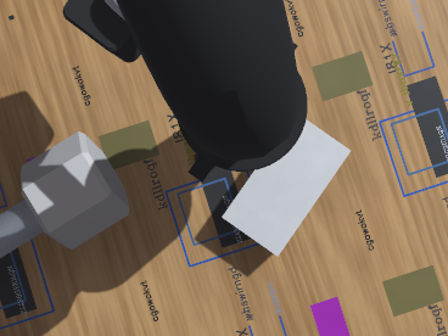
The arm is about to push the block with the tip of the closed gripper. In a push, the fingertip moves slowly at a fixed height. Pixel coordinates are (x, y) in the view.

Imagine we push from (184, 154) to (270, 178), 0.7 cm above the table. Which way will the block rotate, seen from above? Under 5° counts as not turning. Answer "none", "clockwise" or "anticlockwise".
none
